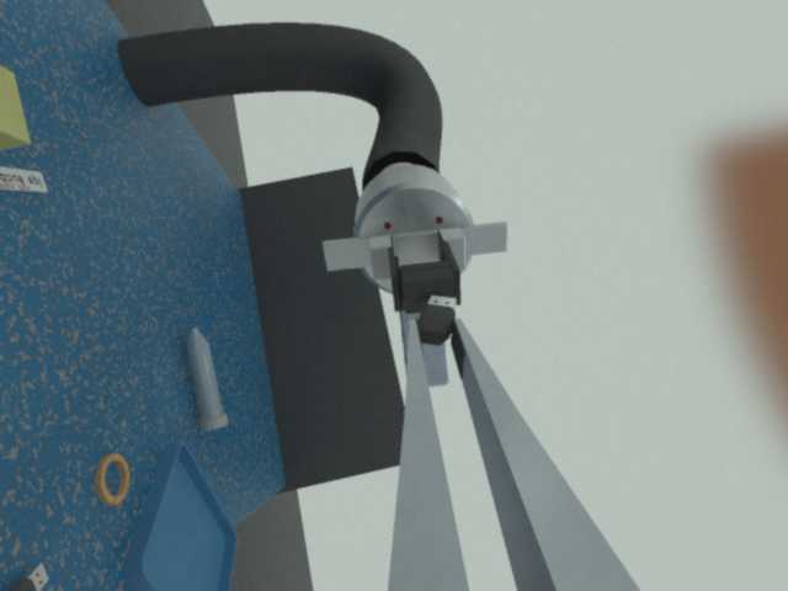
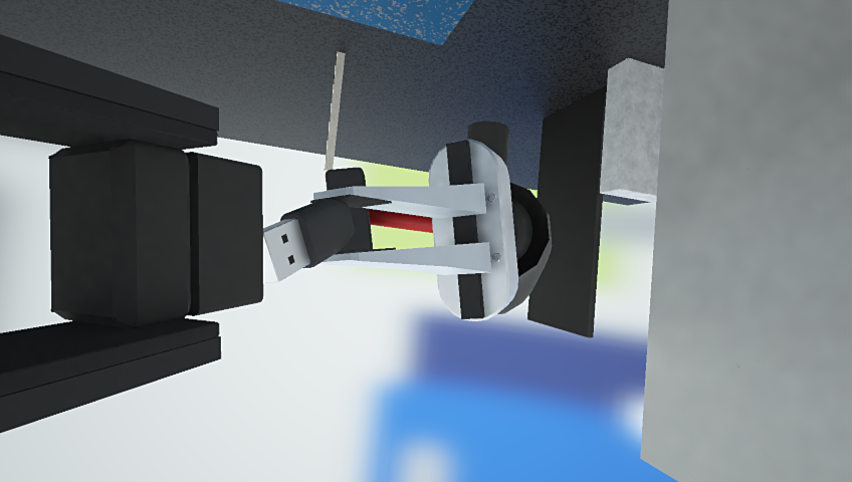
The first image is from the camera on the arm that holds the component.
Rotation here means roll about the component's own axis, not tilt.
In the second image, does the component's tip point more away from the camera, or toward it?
toward
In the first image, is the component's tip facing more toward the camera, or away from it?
away
